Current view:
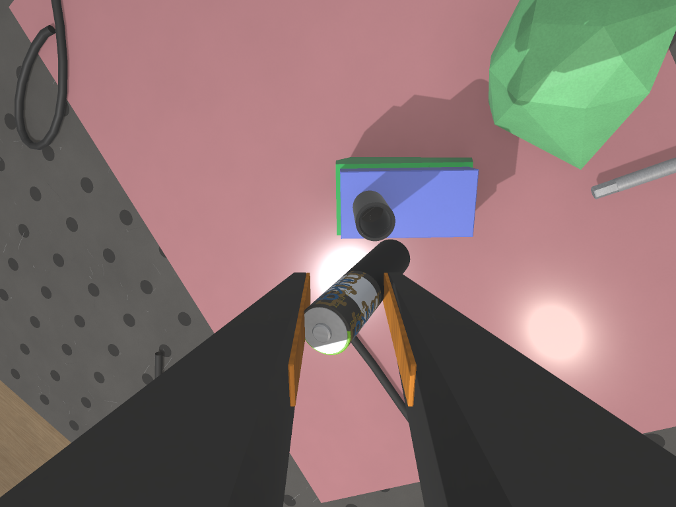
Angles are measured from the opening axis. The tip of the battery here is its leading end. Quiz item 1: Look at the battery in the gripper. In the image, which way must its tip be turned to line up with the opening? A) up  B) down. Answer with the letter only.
B

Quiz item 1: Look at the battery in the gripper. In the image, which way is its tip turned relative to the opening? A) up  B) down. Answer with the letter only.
A

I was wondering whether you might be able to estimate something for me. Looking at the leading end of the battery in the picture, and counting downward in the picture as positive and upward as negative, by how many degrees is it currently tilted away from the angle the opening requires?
-2°

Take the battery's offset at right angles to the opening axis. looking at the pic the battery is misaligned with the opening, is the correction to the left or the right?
to the left

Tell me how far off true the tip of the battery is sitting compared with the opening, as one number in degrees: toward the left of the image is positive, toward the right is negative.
-24°

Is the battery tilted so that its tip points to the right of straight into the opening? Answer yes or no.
yes

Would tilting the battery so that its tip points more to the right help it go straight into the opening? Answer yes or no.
no
